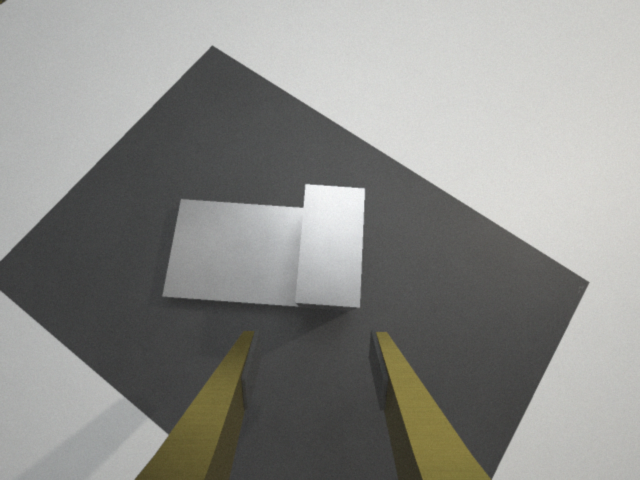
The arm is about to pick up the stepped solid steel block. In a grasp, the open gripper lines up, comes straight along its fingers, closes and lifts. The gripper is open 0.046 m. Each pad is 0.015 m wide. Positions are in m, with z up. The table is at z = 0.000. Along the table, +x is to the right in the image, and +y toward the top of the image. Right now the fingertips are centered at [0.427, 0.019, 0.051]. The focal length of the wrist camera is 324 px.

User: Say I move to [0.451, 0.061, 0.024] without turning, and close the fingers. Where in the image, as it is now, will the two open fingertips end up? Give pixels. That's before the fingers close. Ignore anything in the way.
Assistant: [318, 258] and [403, 259]

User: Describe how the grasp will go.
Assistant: A finger hits the stepped solid steel block on the way in.

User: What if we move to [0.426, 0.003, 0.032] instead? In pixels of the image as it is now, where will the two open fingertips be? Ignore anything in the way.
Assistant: [262, 377] and [361, 378]

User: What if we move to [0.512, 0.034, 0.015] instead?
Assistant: [429, 311] and [513, 311]

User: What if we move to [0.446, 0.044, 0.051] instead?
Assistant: [306, 285] and [409, 286]

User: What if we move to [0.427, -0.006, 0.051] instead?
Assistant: [258, 408] and [371, 409]

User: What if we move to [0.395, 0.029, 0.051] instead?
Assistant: [185, 319] and [293, 320]

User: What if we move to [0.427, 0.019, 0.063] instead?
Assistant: [255, 344] and [374, 345]
